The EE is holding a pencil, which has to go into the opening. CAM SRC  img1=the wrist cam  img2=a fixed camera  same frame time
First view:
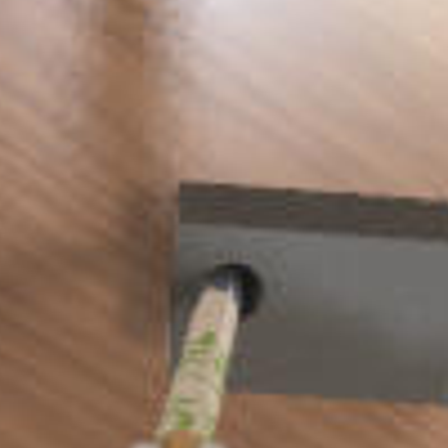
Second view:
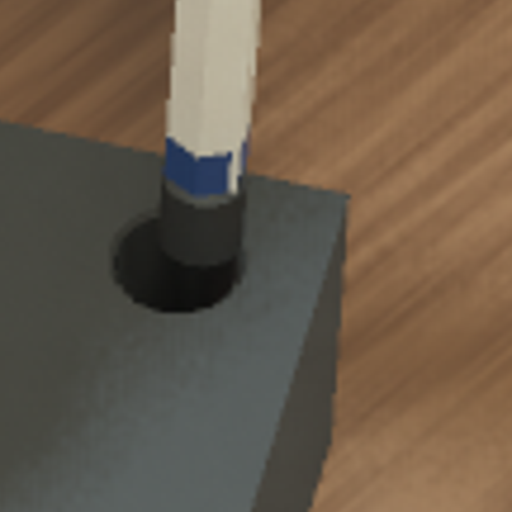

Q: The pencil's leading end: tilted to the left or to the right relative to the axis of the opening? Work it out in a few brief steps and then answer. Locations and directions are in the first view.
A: Leading end at (223, 285)
50 mm back along its center line: (203, 363)
If it were straight, that would be at (232, 367)
The difference has a component of 28.1 px to the left
At about 5.52 px/mm, that's 28.1 / 5.52 = 5.1 mm
Its tail end leans asin(5.1 / 50) = 6° that way, so its leading end points to the right
Answer: right

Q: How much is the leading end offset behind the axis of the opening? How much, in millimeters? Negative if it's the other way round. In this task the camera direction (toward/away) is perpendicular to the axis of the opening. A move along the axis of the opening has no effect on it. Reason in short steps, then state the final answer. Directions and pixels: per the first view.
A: The first view: leading end at (223, 285), opening at (233, 292)
The second view: leading end at (199, 242), opening at (177, 259)
Let g be the gap along the axis, d the offset away from the first view's camera, and s the offset to the right in the first view
s ≈ -1.9 mm
In the first view it looks -1.9 mm out along the axis: 0.3 g + 0.95 d + 0.01 s = -1.9
In the second view it looks 1.8 mm out along the axis: 0.62 g + 0.02 d - 0.79 s = 1.8
Solving: g = 0.6 mm, d = -2.2 mm
Answer: -2.2

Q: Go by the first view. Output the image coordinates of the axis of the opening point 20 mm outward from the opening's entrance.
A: (237, 322)

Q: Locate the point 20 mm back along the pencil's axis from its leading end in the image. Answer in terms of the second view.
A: (211, 100)

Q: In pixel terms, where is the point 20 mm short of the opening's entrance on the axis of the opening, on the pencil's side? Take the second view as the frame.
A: (181, 133)

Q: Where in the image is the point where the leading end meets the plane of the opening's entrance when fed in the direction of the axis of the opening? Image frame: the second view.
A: (199, 245)

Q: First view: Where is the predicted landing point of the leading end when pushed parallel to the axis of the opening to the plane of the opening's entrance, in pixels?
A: (223, 284)
